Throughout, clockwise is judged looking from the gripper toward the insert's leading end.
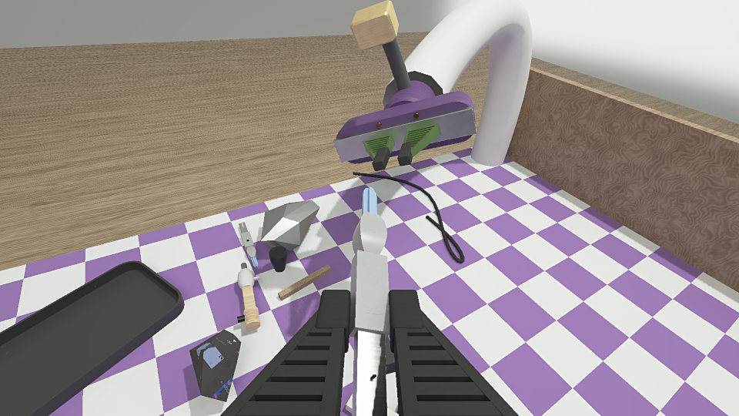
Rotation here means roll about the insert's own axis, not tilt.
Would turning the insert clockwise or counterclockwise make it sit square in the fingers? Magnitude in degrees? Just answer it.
Counterclockwise, 19°
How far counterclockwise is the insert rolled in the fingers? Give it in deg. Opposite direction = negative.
-19
